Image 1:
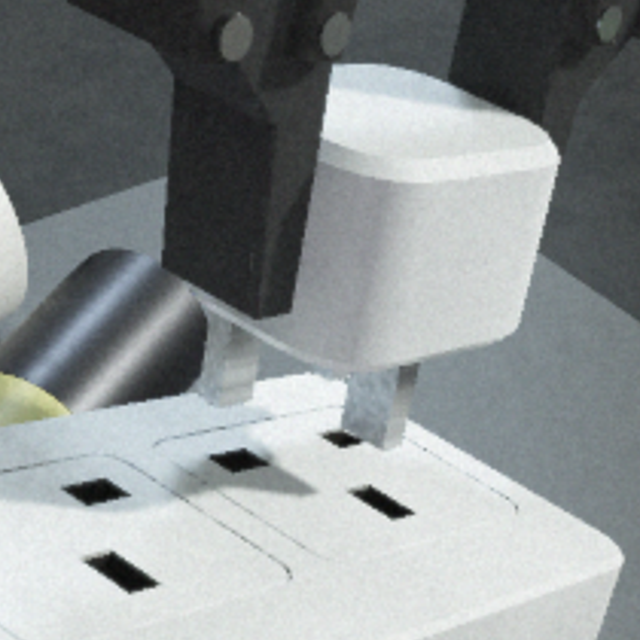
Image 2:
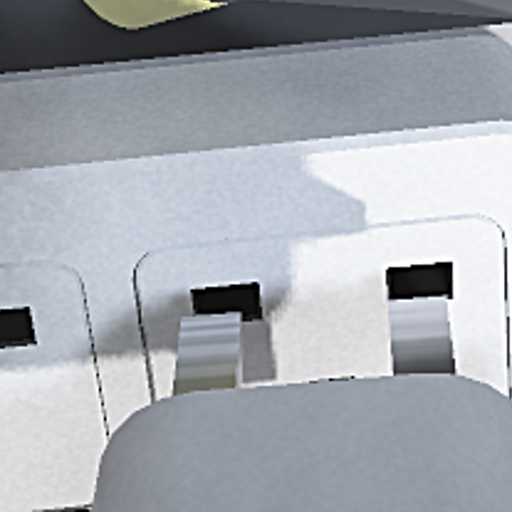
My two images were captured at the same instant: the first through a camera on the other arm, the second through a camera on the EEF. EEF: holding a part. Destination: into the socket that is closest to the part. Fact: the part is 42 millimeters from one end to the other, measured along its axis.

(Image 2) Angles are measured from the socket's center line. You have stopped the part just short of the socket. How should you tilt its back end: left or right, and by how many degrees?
Right, 3°
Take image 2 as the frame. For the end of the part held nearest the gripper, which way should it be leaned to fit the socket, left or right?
right
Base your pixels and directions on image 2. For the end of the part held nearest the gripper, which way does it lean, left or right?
left
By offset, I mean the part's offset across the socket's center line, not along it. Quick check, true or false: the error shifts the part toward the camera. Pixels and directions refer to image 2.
True
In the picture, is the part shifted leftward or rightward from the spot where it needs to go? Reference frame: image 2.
It's shifted leftward.
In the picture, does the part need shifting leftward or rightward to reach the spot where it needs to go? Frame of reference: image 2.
It needs shifting rightward.
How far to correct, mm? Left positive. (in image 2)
-1.1 mm
